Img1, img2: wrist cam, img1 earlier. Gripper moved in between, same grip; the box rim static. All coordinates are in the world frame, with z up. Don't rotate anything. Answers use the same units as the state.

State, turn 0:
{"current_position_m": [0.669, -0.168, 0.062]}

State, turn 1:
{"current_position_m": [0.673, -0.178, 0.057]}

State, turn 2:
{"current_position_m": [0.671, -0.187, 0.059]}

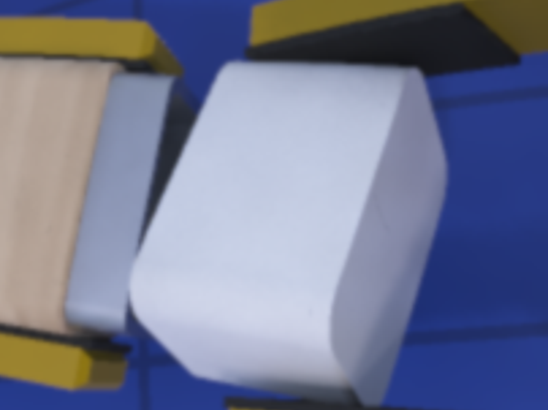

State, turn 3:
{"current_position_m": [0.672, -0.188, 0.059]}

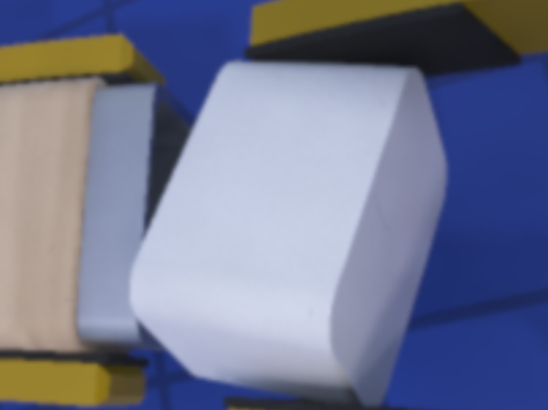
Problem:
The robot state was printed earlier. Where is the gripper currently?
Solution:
[0.672, -0.188, 0.059]
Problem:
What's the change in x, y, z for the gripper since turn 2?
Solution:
[0.001, -0.001, 0.000]
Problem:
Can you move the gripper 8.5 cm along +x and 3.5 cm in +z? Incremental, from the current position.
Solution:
[0.085, 0.000, 0.035]
